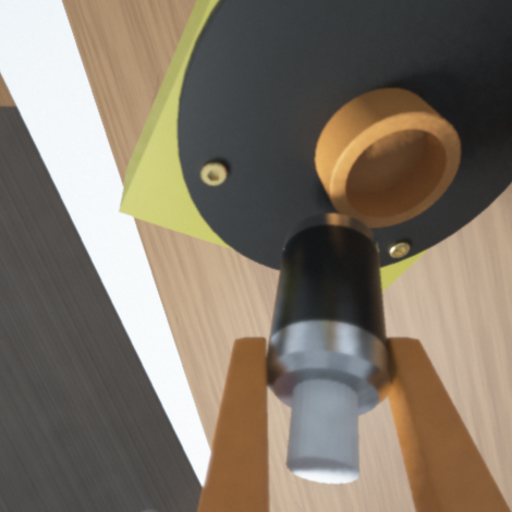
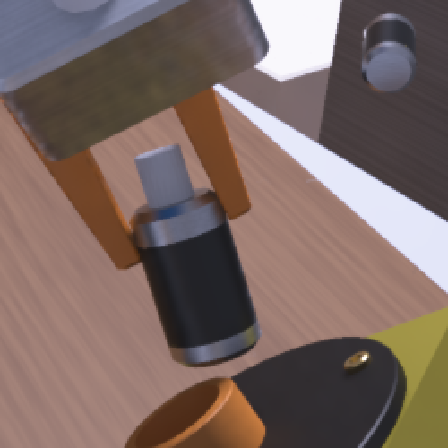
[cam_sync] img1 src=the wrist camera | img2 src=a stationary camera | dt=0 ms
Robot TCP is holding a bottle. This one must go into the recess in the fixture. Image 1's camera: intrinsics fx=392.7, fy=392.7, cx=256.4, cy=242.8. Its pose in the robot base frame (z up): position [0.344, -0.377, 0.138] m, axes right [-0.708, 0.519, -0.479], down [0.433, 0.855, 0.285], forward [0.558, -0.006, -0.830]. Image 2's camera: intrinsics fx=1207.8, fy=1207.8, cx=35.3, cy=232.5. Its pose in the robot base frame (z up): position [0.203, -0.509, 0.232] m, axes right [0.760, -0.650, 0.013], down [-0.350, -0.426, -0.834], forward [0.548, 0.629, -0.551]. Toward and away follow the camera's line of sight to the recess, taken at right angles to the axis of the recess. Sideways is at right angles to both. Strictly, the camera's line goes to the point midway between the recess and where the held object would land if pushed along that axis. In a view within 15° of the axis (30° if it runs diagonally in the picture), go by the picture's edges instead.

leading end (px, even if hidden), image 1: [330, 243]
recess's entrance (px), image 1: [395, 177]
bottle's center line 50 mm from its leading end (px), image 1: [322, 466]
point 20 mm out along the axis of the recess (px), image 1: [438, 234]
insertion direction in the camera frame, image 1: [-0.14, -0.67, 0.73]
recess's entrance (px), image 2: [176, 416]
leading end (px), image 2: [219, 352]
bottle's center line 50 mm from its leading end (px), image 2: [157, 154]
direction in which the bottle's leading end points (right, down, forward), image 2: [0.31, 0.94, 0.15]
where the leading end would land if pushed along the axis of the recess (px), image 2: [225, 362]
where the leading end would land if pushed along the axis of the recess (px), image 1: [327, 236]

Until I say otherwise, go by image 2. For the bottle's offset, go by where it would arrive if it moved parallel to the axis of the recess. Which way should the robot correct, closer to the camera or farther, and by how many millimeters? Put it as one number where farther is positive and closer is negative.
-13.0 mm

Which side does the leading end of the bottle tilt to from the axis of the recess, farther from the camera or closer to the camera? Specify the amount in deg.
farther, 2°

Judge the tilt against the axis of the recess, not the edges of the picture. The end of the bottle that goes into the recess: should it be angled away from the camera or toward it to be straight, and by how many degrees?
Toward the camera, 2°

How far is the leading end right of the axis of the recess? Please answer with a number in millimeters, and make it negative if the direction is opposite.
16.7

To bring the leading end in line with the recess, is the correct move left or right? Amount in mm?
left, 16.7 mm

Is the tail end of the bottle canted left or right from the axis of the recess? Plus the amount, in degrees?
right, 17°

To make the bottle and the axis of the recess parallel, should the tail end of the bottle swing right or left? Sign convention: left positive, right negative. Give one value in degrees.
17
